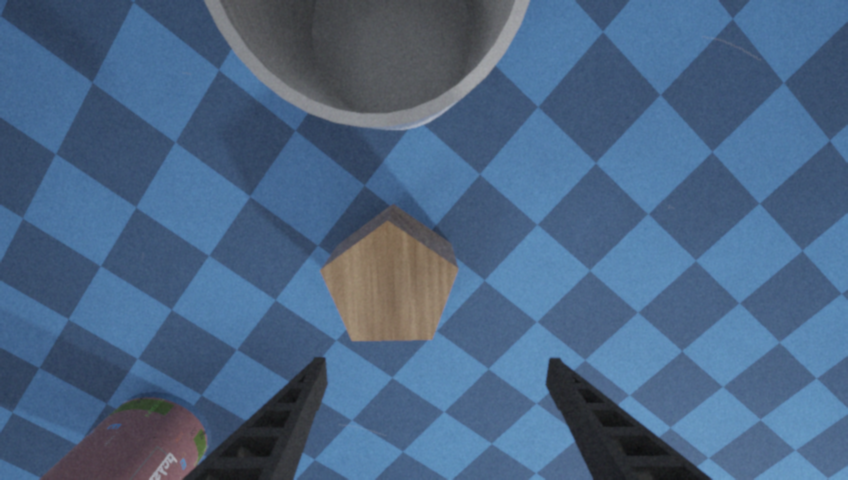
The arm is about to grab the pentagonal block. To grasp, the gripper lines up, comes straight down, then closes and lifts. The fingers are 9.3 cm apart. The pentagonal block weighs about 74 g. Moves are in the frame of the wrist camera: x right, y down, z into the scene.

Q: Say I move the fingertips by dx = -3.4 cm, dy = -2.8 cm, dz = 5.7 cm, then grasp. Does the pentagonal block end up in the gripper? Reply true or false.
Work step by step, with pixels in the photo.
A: Open fingertips: [296, 286] and [454, 287]
Their height above the table: 1.1 cm
Way in: clear.
The fingers overlap it by 2.9 cm from their tips.
Width at the pads: 5.5 cm
Once gripped, the pads press on it about 20° from head-on.
Weight: about 74 g
Center of mass: [392, 274], 1.2 cm horizontally from the middle of where it's gripped
The pads can hold that.
Answer: true

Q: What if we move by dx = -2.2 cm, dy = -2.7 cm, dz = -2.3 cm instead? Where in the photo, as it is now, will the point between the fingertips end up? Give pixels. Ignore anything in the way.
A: [378, 318]

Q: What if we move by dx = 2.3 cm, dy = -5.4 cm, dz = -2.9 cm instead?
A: [510, 245]

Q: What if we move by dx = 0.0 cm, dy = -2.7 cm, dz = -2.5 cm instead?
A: [440, 320]

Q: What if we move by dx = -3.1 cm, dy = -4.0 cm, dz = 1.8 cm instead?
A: [371, 272]

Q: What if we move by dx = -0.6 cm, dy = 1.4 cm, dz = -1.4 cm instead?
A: [423, 422]

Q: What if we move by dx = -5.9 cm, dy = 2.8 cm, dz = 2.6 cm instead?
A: [316, 408]

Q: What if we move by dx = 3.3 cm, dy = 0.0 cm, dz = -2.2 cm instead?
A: [531, 394]

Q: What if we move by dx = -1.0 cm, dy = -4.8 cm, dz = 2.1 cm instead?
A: [415, 255]
